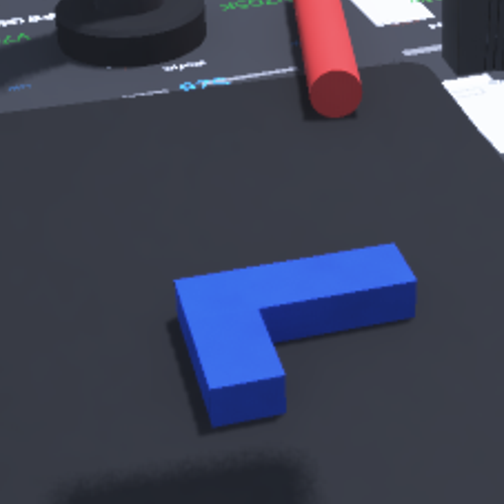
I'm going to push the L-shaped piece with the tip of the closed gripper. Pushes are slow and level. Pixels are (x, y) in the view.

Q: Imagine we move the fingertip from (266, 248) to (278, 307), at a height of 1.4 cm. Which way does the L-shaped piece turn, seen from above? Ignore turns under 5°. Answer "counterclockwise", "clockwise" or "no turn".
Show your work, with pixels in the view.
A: In the view, it goes mostly down.
The center of mass is at (278, 318). Projected to the push's height, it's at (277, 309).
The push's line passes through the center of mass.
Pushing down, through the center of mass, slides it with almost no turn.
Answer: no turn
